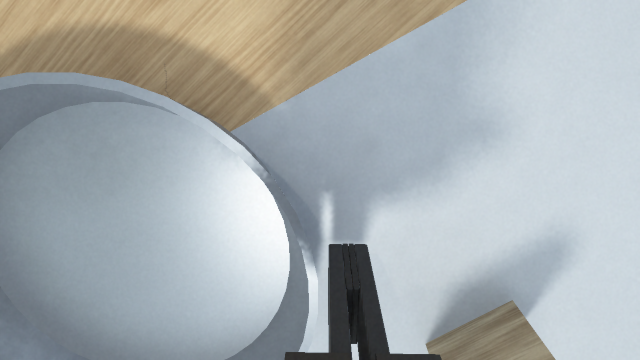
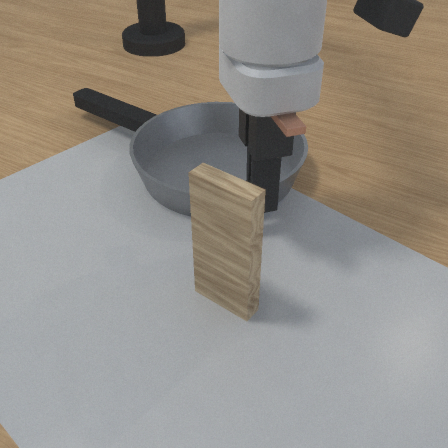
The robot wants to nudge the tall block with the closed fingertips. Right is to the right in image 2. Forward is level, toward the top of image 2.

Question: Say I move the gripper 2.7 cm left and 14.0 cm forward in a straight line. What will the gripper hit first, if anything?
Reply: The pan
